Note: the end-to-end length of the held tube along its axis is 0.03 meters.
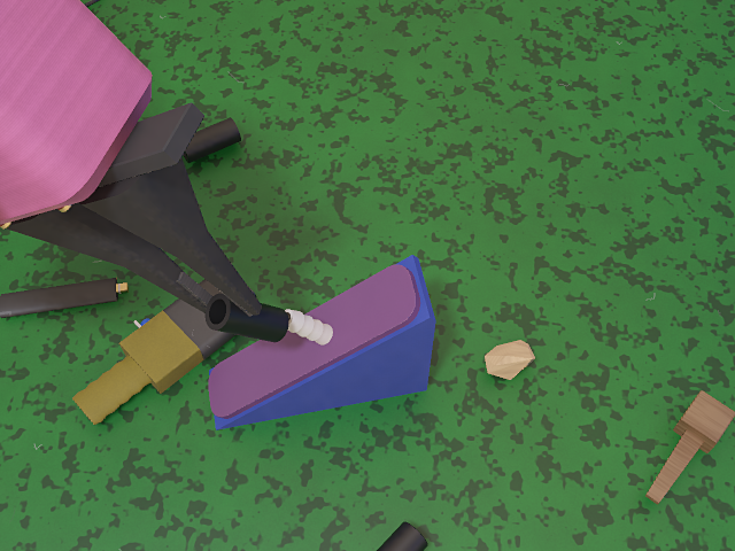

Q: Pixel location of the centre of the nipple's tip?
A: (286, 317)
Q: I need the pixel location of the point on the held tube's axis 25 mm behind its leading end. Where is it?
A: (227, 314)
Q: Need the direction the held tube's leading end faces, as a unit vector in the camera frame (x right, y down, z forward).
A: [0.63, 0.20, 0.75]
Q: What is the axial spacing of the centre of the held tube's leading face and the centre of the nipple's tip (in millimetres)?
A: 4 mm
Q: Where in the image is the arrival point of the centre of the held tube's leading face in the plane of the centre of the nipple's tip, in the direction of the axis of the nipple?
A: (283, 328)
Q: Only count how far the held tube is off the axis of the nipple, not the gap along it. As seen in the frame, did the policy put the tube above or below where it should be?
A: Below
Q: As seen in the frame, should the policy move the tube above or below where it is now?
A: Above
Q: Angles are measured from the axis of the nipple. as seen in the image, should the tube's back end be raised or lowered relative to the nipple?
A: it should be raised.
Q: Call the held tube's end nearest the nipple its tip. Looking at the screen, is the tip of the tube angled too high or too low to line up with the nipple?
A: Too high
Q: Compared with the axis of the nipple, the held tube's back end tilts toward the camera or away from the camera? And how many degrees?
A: 0 degrees
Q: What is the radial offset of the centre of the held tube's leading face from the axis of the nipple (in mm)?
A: 4 mm
